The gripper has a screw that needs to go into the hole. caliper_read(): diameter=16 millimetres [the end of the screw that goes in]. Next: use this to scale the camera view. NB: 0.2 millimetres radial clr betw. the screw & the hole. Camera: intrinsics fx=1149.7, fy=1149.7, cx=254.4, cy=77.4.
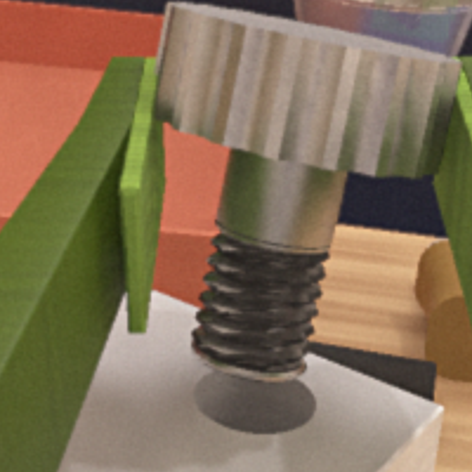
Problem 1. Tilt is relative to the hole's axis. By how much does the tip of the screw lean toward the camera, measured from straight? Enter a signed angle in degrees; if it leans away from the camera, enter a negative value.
11°

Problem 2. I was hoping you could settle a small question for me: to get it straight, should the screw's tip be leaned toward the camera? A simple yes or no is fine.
No

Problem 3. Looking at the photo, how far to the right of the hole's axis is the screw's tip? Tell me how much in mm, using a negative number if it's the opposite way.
-1.6

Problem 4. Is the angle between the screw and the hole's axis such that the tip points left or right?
left

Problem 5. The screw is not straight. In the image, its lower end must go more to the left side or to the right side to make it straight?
right
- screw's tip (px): (247, 360)
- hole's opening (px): (255, 398)
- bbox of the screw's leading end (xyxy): [193, 339, 300, 382]
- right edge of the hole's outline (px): (316, 405)
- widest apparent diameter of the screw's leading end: 110 px
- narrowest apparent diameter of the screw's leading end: 37 px
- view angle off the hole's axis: 58°
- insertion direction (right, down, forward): [-0.10, 0.96, 0.28]
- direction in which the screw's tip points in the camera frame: [-0.20, 0.98, 0.10]
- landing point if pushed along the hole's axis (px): (243, 393)
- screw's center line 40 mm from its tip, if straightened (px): (279, 69)
